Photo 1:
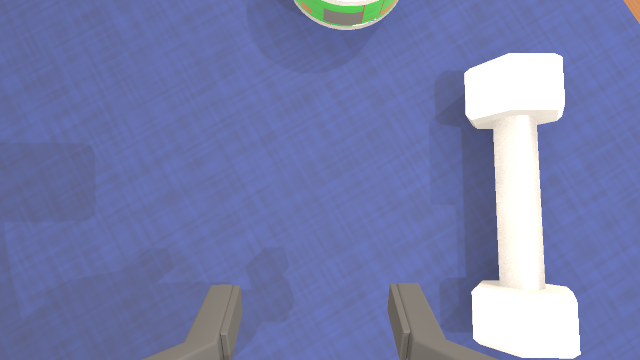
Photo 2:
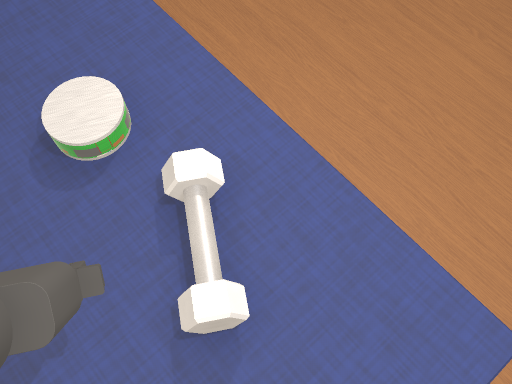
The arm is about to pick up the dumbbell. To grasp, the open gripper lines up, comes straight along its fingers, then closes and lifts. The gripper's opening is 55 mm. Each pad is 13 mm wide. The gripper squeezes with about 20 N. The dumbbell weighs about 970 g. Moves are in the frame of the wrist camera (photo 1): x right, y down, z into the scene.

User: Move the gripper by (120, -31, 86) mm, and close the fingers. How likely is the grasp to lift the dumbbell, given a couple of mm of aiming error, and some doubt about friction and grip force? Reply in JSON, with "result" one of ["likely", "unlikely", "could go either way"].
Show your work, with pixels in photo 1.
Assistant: Open fingertips: (472, 202) and (564, 202)
Their height above the table: 28 mm
Way in: clear.
The fingers overlap it by 15 mm from their tips.
Width at the pads: 23 mm
Once gripped, the pads press on it head-on.
Weight: about 970 g
Center of mass: (517, 201)
The pads can hold that.
Answer: {"result": "likely"}

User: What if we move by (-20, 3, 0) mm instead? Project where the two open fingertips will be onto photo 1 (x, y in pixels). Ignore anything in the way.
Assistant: (188, 306) and (335, 304)

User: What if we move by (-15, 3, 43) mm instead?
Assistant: (229, 278) and (342, 277)

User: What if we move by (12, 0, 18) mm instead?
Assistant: (279, 285) and (409, 283)

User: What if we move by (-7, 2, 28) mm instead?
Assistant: (239, 282) and (362, 281)
